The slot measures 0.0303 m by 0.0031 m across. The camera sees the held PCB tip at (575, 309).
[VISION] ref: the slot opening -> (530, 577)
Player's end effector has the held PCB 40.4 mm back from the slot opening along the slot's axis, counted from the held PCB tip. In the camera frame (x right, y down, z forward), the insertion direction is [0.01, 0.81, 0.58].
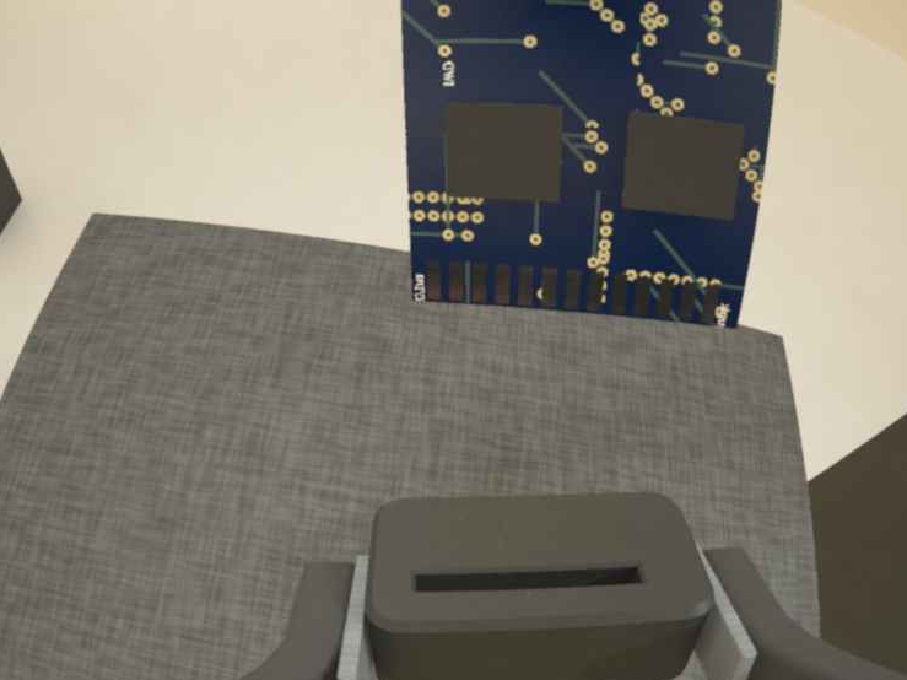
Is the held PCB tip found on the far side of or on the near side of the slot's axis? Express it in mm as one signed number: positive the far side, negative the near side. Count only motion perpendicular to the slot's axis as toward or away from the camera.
-5.6
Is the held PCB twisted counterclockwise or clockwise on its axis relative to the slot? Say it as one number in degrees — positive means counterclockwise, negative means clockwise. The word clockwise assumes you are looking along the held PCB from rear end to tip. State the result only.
-12
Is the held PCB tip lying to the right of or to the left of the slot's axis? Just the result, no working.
Right
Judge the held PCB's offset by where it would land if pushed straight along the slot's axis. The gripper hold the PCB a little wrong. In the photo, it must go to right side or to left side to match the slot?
Left side
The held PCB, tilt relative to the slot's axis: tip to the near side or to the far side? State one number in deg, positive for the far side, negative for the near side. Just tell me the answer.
0
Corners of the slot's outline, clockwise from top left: (415, 571), (638, 563), (643, 580), (414, 589)
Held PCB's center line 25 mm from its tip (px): (591, 16)
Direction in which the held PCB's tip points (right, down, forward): [0.02, 0.81, 0.59]
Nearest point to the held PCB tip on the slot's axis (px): (557, 284)
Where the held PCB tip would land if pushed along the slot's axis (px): (540, 611)
